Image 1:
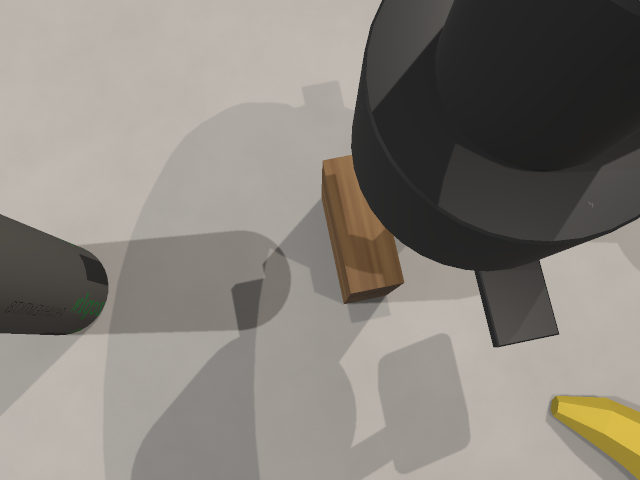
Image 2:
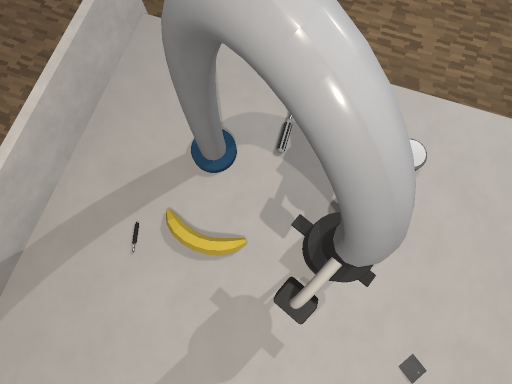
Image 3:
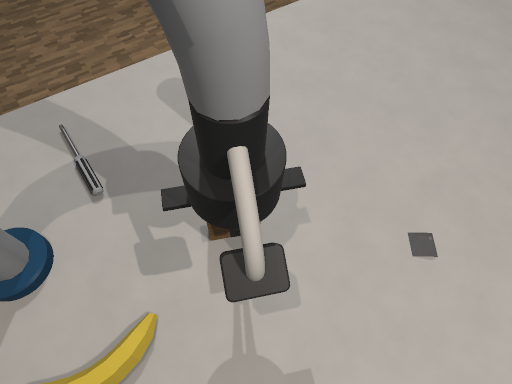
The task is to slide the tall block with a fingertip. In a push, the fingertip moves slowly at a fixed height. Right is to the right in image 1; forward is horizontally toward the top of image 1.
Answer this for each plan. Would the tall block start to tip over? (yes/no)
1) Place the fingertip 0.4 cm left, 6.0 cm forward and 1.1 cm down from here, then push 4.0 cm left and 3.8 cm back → no
